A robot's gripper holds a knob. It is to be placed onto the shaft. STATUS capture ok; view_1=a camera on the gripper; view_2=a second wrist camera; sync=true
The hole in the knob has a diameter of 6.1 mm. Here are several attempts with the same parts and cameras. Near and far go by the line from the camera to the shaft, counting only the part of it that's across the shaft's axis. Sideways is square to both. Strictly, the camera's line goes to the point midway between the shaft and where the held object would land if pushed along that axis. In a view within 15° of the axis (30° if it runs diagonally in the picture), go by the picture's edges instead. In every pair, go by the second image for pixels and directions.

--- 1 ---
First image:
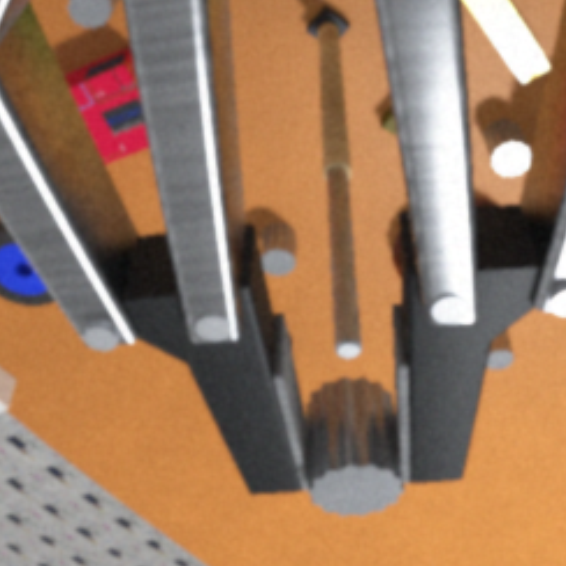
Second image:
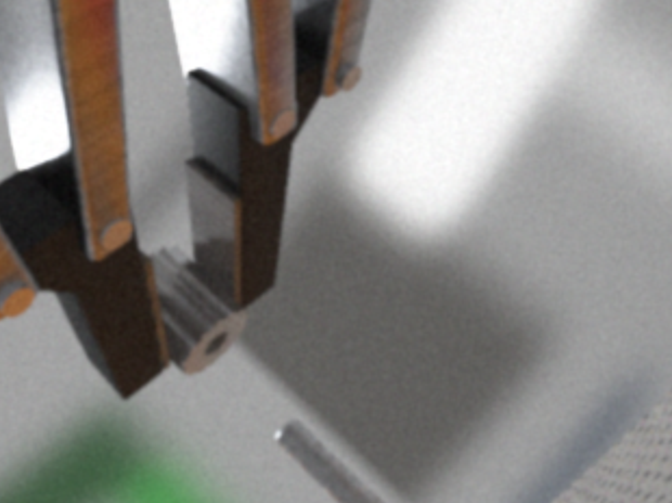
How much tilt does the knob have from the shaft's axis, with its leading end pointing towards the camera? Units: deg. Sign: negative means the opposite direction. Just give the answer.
-2.2

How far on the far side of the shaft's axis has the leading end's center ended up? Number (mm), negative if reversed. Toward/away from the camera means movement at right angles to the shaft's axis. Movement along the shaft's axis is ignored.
-6.5

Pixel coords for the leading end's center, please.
(216, 343)

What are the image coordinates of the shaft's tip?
(284, 428)

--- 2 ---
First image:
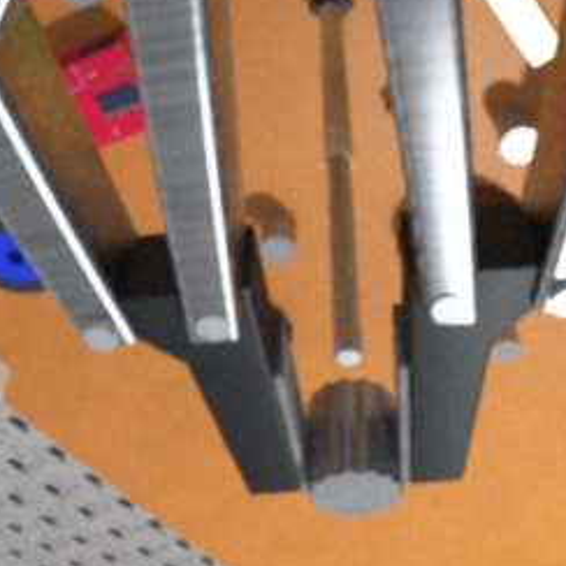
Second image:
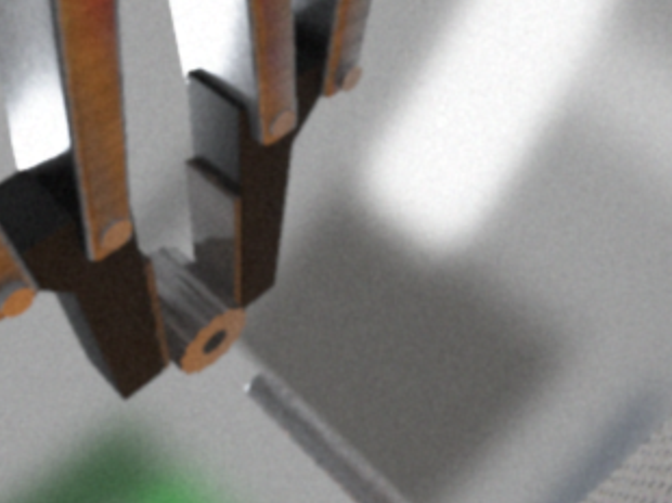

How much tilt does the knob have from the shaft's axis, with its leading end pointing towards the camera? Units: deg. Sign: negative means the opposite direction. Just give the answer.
0.0

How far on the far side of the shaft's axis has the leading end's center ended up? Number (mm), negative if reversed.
0.0

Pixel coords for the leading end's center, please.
(214, 342)

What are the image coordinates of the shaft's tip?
(255, 381)

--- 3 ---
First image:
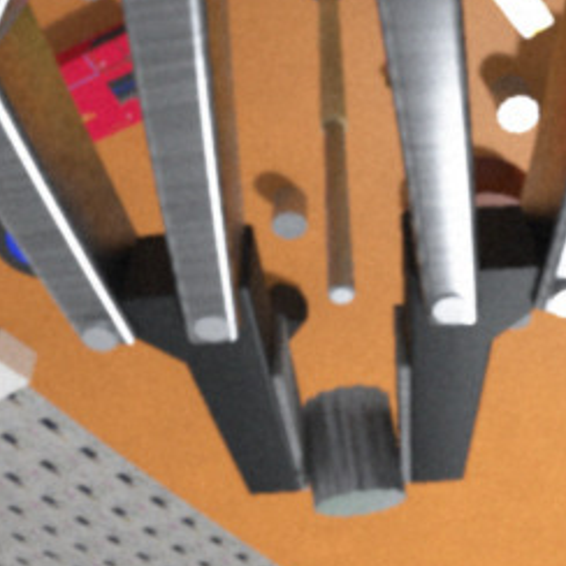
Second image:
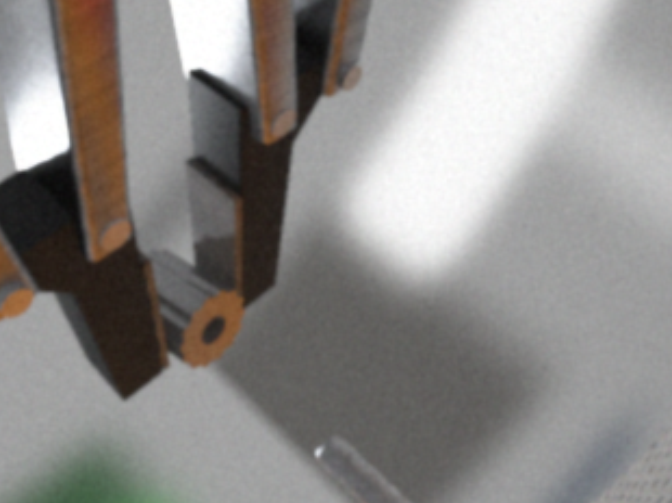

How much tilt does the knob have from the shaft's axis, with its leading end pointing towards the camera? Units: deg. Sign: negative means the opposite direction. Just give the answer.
10.1

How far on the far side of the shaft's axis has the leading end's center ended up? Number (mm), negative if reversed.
-2.4

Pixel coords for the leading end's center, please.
(213, 330)

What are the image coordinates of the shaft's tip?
(325, 445)

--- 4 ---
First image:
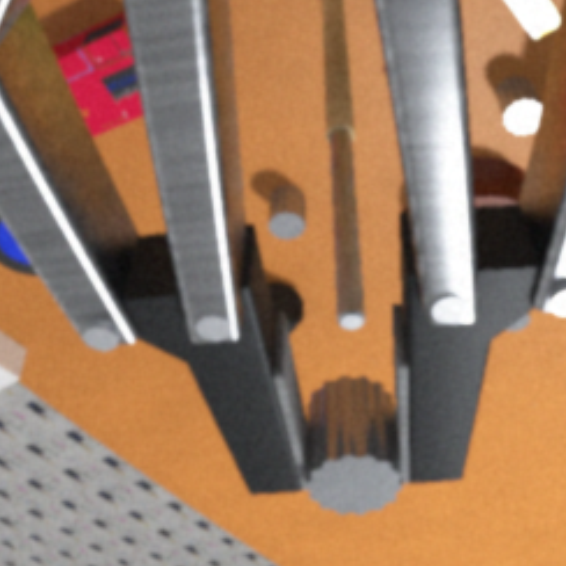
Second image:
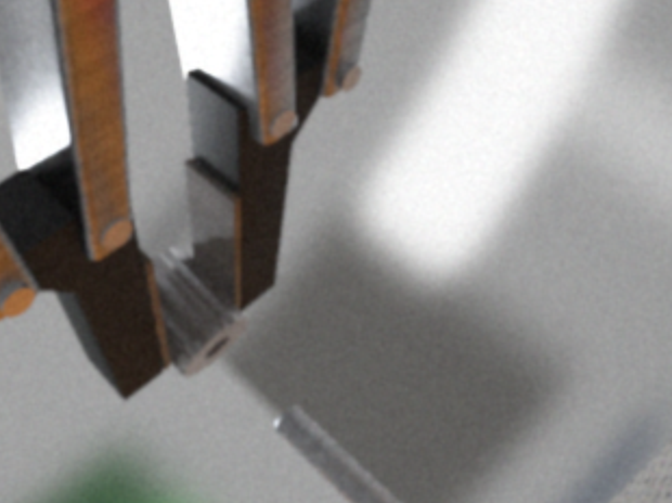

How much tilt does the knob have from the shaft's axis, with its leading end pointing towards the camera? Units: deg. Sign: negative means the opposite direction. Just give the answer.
-10.7

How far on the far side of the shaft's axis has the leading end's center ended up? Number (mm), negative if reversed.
2.0

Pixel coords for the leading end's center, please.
(216, 347)

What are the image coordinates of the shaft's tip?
(284, 416)

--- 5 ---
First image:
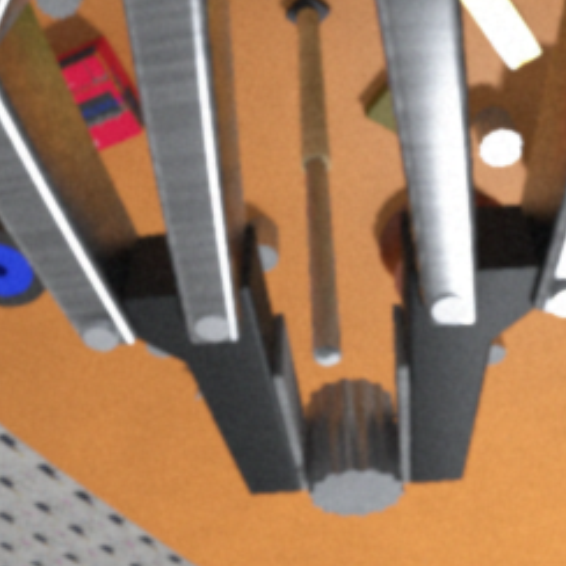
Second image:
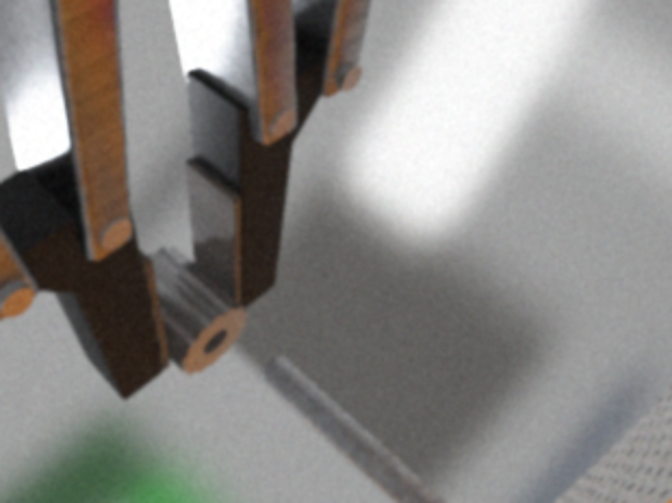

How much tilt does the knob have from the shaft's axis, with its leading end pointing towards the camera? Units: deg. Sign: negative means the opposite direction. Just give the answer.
0.0

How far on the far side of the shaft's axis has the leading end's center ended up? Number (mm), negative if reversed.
-0.3

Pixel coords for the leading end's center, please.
(215, 341)

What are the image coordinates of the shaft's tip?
(270, 366)

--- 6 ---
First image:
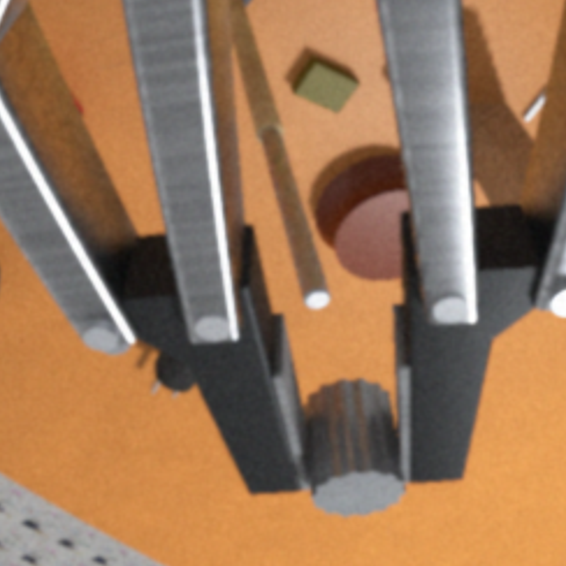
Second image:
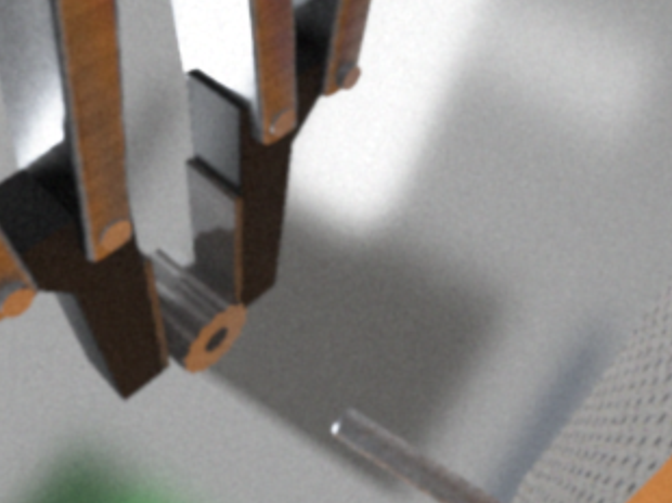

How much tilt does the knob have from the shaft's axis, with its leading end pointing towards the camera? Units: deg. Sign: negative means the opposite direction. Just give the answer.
3.0

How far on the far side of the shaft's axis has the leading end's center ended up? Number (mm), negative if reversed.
0.0

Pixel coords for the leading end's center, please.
(216, 339)

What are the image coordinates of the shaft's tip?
(339, 419)
